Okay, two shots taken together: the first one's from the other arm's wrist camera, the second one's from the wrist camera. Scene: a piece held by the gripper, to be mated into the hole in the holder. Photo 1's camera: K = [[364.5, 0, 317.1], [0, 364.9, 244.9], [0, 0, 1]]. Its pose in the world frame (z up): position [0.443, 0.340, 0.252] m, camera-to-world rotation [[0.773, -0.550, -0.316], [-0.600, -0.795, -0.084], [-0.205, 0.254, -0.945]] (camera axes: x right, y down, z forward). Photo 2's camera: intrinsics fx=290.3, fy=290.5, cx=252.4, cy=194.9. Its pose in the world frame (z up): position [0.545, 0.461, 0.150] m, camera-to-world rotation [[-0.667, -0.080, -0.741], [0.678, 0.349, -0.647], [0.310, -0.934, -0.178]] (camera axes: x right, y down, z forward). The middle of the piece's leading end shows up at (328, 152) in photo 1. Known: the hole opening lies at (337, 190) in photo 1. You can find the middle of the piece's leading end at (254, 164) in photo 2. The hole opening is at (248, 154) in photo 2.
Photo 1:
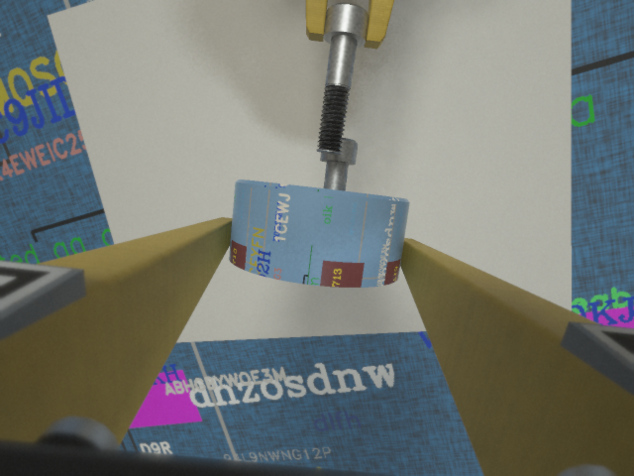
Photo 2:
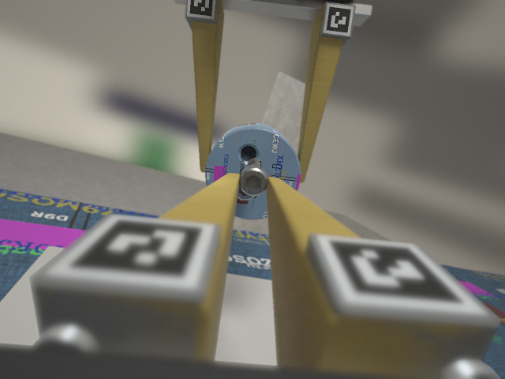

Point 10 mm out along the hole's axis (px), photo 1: (341, 157)
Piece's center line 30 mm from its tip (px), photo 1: (343, 48)
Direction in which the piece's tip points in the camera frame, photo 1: [-0.14, 0.97, 0.18]
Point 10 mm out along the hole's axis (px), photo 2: (248, 157)
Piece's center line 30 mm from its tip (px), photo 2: (253, 177)
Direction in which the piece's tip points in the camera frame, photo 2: [0.02, -0.29, 0.96]
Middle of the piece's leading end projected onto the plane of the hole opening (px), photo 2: (254, 160)
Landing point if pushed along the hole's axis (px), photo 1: (324, 189)
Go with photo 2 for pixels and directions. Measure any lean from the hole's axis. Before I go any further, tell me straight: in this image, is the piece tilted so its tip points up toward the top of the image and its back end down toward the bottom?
No
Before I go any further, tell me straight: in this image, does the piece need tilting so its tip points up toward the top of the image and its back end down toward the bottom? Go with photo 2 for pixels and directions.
Yes
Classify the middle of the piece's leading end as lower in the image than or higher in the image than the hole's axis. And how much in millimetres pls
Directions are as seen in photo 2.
Lower, 4 mm
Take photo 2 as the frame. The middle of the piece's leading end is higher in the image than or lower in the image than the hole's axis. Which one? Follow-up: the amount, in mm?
Lower, 4 mm
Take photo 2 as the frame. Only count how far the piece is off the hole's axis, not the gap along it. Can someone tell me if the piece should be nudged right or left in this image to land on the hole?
It should be nudged left.
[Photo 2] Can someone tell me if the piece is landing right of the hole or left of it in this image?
It's landing right of it.
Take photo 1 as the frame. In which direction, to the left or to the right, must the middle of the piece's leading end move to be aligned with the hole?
Right
